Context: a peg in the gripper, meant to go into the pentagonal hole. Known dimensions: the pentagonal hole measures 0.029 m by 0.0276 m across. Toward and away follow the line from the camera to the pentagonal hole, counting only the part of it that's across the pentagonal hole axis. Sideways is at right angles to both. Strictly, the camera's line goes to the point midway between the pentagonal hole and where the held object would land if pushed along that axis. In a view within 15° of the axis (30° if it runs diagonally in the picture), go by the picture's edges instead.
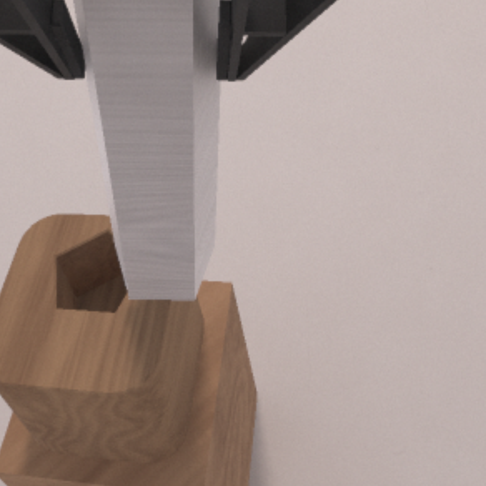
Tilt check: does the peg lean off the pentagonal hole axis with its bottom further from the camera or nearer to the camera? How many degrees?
8 degrees further
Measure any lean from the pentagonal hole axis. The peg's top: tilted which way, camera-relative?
Toward the camera.
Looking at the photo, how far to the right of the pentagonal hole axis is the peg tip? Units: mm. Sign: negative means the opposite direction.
19
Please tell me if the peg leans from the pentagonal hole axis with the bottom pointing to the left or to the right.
left
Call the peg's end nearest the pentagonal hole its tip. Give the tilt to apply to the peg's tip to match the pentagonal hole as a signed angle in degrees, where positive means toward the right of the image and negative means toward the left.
+6°
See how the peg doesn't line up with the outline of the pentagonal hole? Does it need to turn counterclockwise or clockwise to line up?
clockwise
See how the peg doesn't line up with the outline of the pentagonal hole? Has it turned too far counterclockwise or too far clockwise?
counterclockwise
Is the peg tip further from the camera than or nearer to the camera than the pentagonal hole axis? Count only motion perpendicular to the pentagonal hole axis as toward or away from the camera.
nearer
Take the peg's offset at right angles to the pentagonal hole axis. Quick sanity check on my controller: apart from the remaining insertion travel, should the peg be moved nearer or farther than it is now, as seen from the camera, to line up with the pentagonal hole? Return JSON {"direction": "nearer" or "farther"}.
{"direction": "farther"}
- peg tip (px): (164, 259)
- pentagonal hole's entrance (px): (95, 272)
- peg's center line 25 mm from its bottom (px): (160, 210)
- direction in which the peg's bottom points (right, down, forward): [0.01, 0.66, 0.75]
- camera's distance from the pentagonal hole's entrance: 22.9 cm
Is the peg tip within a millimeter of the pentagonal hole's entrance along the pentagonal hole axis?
no
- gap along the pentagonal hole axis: 14 mm
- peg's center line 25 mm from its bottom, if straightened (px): (145, 204)
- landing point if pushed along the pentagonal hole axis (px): (173, 286)
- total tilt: 10 degrees
